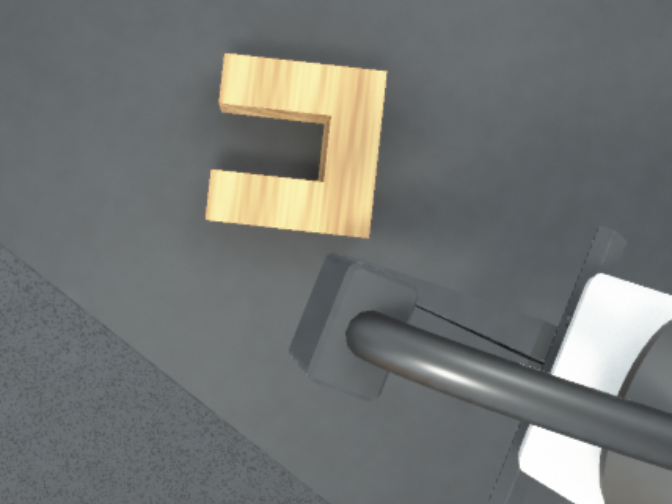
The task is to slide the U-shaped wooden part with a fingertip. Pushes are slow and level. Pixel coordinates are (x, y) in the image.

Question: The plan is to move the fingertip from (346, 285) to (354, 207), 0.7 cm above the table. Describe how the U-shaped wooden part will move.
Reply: It slides, and turns counterclockwise by about 15° (seen from above).
